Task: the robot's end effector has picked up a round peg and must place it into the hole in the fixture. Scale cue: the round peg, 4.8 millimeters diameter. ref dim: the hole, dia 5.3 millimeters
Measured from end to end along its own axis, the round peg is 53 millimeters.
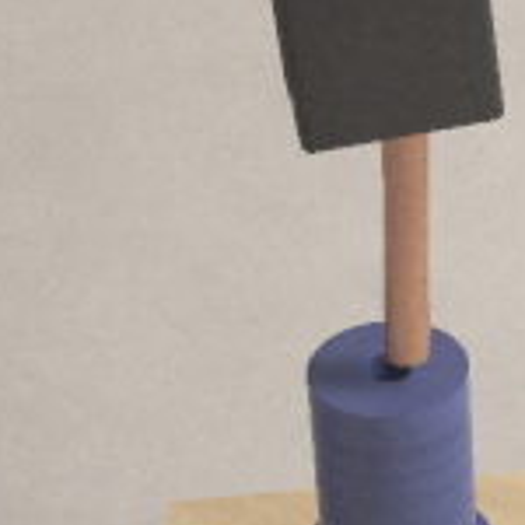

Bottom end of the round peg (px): [407, 354]
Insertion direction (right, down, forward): [0.04, 0.87, 0.49]

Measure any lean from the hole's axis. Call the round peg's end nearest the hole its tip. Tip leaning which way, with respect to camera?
Toward the camera.

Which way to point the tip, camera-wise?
Away from the camera.
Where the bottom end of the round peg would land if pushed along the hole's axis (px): [408, 376]
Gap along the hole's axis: 3 mm
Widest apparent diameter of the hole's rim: 49 px
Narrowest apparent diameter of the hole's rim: 29 px
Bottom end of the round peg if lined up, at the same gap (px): [386, 345]

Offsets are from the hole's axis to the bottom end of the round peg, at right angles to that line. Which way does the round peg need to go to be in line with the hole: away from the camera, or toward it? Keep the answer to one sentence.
It needs to go away from the camera.
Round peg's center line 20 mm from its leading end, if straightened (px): [397, 195]

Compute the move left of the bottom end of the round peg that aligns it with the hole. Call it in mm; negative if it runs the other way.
2

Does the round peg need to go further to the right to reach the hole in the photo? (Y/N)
N

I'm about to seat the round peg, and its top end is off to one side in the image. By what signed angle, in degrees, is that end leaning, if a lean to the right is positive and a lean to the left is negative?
3°

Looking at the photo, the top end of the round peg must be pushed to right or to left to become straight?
left
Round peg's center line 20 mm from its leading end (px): [405, 185]
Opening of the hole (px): [387, 367]
